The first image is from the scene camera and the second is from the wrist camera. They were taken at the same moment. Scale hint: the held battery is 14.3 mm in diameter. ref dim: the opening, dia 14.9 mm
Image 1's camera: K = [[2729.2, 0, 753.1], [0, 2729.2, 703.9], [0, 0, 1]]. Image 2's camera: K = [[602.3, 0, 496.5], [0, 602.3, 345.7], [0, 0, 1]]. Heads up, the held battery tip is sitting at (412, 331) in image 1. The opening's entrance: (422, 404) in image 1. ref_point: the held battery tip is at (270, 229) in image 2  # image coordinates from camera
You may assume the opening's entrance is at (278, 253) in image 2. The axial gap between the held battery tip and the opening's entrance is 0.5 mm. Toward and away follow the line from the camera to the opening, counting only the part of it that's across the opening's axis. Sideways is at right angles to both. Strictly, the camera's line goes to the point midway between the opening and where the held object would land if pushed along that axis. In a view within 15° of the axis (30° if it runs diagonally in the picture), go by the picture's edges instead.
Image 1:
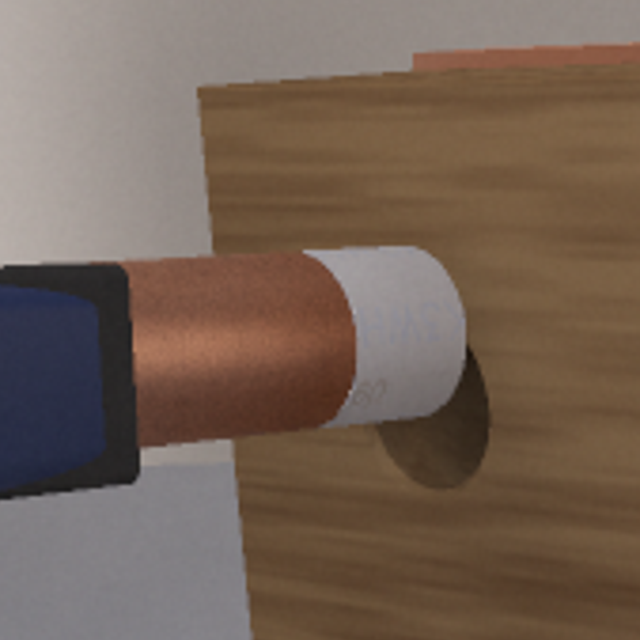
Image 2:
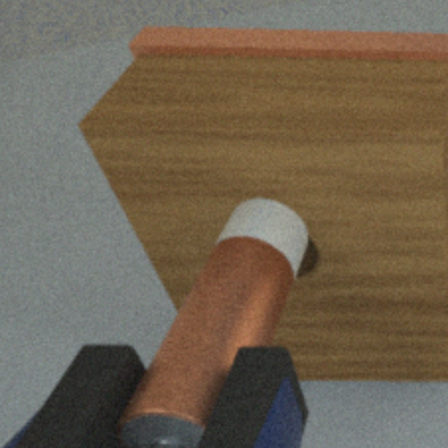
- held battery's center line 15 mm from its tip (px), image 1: (271, 343)
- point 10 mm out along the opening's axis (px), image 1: (332, 422)
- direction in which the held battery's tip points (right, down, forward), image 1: [0.66, -0.16, 0.73]
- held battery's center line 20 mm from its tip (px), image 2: (239, 298)
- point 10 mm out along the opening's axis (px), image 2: (266, 287)
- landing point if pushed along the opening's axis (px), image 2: (271, 228)
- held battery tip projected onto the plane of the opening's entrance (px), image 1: (416, 330)

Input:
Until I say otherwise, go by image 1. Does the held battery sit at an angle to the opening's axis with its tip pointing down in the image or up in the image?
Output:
down

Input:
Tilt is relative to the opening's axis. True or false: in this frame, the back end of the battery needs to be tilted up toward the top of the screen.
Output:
False

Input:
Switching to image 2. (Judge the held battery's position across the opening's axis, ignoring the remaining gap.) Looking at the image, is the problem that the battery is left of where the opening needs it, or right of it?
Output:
It's left of it.

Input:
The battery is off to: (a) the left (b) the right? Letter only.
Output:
a
